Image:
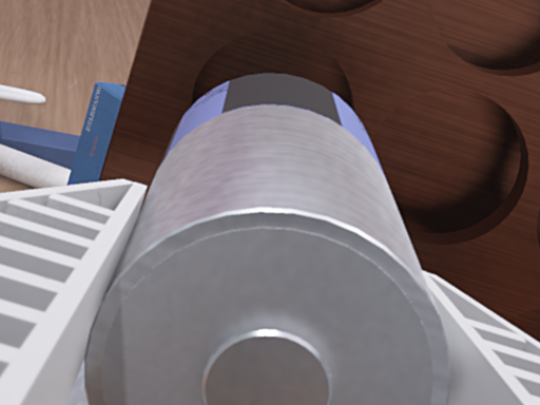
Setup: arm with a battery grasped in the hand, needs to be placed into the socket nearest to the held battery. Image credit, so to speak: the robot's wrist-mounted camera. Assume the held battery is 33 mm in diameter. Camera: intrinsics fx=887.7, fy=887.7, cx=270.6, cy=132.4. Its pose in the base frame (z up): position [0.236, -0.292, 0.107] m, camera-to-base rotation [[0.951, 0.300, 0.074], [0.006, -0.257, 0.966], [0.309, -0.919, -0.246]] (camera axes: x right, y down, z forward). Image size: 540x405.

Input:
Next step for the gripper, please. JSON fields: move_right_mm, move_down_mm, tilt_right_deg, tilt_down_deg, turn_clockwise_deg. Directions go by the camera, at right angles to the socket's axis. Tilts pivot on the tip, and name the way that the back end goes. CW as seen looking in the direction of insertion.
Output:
{"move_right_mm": 0.0, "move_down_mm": 0.0, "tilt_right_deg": 0, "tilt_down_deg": 0, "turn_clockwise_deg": 0}

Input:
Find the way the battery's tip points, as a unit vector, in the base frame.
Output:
[0.00, 1.00, 0.00]

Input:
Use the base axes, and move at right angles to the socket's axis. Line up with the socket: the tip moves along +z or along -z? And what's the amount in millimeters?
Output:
0.0 mm

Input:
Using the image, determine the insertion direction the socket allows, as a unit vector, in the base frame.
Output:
[0.00, 1.00, 0.00]

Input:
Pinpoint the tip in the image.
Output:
(270, 176)

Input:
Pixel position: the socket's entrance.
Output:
(271, 113)

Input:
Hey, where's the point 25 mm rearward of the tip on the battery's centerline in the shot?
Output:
(269, 235)

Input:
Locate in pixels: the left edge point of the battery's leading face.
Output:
(164, 176)

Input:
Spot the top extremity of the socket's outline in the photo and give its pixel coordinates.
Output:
(271, 30)

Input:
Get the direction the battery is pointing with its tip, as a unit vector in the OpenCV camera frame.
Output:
[0.00, -0.26, 0.97]

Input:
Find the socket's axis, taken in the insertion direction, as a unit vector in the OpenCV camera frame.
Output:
[0.01, -0.26, 0.97]

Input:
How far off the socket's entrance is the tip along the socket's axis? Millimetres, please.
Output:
Unclear when looking along the axis: probably 37 to 56 mm. A side view would help.

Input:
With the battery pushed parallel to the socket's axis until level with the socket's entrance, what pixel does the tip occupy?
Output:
(271, 112)

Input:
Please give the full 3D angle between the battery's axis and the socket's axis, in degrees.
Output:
0
